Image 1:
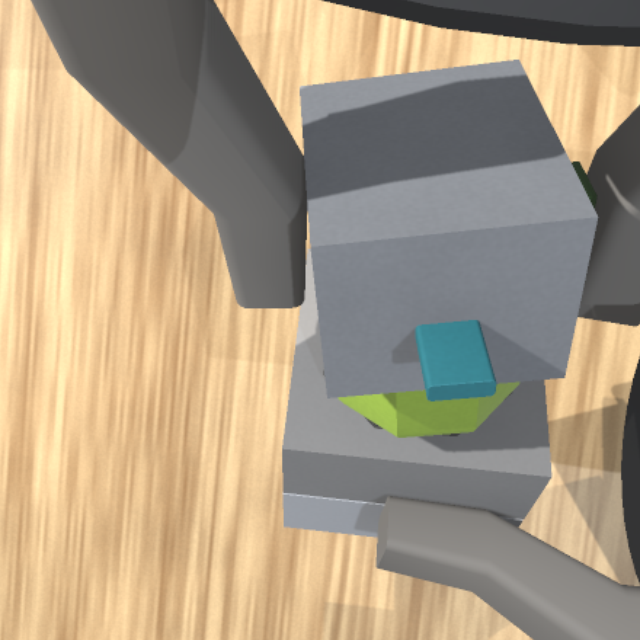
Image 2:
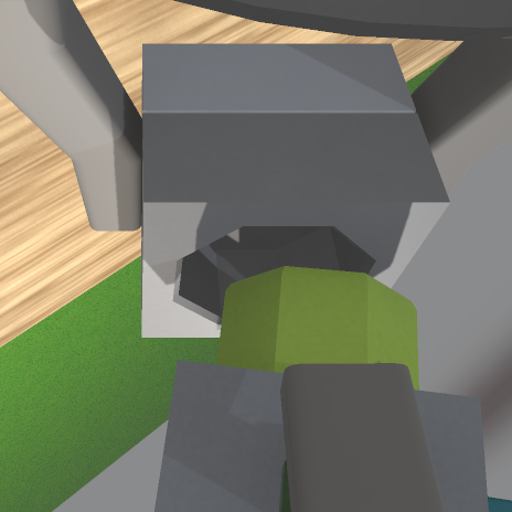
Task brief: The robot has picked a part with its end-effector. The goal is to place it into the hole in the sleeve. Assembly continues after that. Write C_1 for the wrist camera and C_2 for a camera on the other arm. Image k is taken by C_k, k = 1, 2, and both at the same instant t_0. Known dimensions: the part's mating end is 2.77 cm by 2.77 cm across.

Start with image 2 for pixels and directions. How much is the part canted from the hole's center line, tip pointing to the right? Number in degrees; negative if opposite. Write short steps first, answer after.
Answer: Tip at x=314, y=305
10 mm back along its center line: x=311, y=366
If it were straight, that would be at x=325, y=364
The difference has a component of 14.0 px to the left
At about 6.84 px/mm, that's 14.0 / 6.84 = 2.0 mm
Its tail end leans asin(2.0 / 10) = 12° that way, so its tip points to the right
So: 12

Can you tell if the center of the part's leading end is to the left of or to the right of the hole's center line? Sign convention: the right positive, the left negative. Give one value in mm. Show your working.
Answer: Tip at x=314, y=305, hole at x=268, y=282
Gap along the axis ≈ 4.6 mm
Pushed straight in, it lands at x=309, y=281
Its miss has a component of 40.5 px to the right
Scale that way ≈ 6.26 px/mm
Offset = 40.5 / 6.26 = 6.5 mm
So: 6.5

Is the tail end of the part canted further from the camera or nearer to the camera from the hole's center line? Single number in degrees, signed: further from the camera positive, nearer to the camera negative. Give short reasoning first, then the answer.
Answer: Tip at x=314, y=305
10 mm back along its center line: x=311, y=366
If it were straight, that would be at x=325, y=364
The difference has a component of 1.8 px further from the camera
At about 2.56 px/mm, that's 1.8 / 2.56 = 0.7 mm
Its tail end leans asin(0.7 / 10) = 4° that way, so its tip points nearer to the camera
So: 4
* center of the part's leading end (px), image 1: x=422, y=370
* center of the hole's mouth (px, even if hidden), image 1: x=417, y=351
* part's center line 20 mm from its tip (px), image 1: x=424, y=275
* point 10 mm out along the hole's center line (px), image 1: x=426, y=317
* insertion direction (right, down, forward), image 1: [0.03, 0.55, 0.83]
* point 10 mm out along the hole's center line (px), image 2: x=276, y=337
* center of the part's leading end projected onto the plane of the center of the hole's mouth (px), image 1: x=418, y=385
